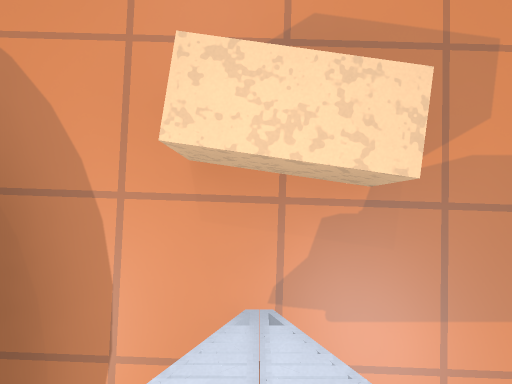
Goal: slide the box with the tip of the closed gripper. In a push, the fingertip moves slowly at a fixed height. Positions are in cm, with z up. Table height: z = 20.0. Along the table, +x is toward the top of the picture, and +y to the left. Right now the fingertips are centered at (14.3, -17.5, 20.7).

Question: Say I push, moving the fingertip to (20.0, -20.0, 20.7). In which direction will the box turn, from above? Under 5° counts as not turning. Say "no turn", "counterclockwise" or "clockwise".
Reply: counterclockwise
